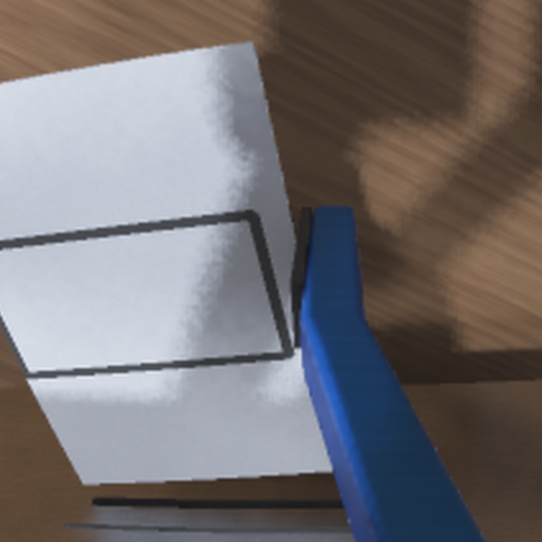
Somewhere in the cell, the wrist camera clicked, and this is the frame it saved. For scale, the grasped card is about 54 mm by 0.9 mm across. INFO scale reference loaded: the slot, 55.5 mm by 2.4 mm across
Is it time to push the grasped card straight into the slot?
No. Tilt the grasped card's back end 6° right and 2° farther from the camera, pivoting on its leading end. Move the grasped card 1.4 mm right and 1.7 mm closer to the camera. Then push it straight in.
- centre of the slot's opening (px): (225, 504)
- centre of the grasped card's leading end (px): (211, 477)
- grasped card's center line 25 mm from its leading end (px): (175, 388)
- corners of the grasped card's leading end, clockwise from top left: (90, 481), (342, 467), (342, 470), (89, 484)
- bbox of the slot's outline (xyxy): [91, 496, 366, 508]
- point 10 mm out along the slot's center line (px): (217, 469)
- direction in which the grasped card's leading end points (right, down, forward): [0.13, 0.80, 0.59]
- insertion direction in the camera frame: [0.03, 0.85, 0.53]
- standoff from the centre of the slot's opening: 6.4 mm
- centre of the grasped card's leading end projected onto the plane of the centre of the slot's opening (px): (216, 499)
